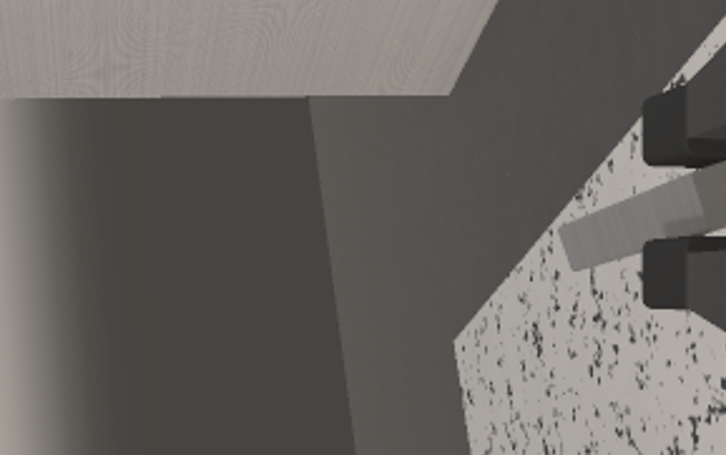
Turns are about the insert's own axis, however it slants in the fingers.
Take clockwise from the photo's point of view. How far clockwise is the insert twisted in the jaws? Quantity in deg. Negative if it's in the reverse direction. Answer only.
-18
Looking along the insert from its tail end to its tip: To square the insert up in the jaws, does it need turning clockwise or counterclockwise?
Clockwise
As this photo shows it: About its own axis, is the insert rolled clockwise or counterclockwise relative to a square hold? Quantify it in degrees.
Counterclockwise, 18 degrees
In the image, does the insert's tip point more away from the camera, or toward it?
Away
